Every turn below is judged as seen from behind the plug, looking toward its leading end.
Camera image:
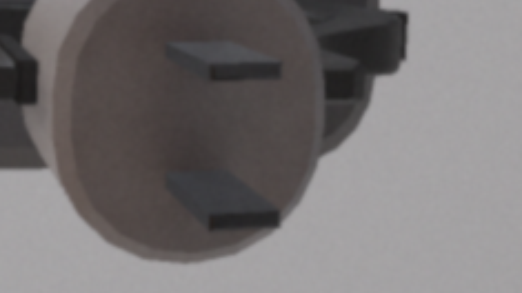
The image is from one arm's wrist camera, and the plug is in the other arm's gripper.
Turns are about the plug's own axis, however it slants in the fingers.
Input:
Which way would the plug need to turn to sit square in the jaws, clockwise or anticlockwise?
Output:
anticlockwise
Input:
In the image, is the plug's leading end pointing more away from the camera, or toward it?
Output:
toward
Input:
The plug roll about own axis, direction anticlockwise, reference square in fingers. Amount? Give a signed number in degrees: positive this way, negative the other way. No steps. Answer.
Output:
-2
